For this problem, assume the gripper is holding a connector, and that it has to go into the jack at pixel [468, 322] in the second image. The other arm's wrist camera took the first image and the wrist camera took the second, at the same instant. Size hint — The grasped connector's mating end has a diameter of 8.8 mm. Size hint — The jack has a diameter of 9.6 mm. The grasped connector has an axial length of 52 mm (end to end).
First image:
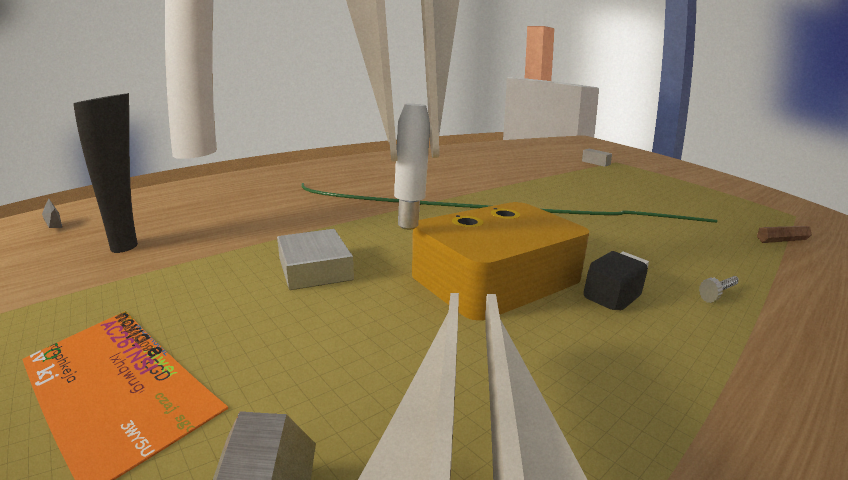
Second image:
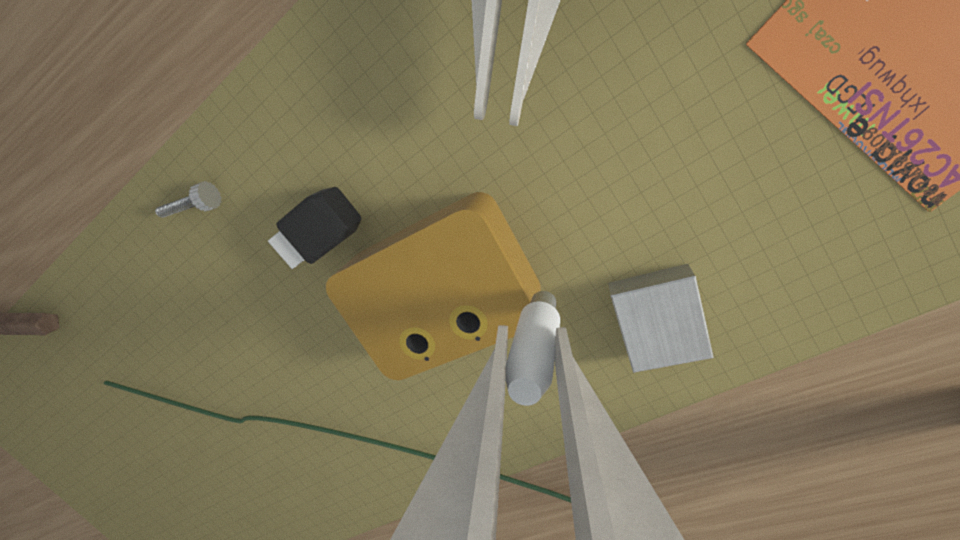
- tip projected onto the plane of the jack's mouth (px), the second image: x=544, y=297

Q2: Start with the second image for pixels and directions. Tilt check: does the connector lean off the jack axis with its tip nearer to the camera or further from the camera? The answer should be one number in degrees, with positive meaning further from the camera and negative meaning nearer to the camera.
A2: -1

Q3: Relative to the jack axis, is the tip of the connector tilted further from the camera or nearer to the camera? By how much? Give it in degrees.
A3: 1 degree nearer
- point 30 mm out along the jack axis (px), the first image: x=471, y=158

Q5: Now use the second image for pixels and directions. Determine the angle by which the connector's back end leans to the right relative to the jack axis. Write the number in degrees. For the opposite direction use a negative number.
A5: -2

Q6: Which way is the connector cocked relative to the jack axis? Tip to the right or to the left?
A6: right
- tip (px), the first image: x=407, y=227
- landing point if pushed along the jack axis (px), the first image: x=407, y=231

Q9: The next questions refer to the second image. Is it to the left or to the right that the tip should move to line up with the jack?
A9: left

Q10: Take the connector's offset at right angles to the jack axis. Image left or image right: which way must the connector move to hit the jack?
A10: Image left

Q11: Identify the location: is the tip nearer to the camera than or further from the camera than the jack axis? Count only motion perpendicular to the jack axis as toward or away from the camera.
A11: nearer
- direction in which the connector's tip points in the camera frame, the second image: [0.22, -0.39, 0.89]
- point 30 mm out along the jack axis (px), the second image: x=449, y=368
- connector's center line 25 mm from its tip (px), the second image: x=536, y=336
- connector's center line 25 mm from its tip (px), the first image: x=411, y=170
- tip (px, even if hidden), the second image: x=544, y=300
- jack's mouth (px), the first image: x=467, y=221

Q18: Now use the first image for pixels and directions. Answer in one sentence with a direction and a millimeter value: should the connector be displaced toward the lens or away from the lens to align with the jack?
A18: It should be displaced 16.2 mm away from the lens.

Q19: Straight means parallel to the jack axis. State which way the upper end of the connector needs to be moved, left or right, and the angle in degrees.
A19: Left, 2 degrees

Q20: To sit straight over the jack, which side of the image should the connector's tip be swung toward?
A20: Right
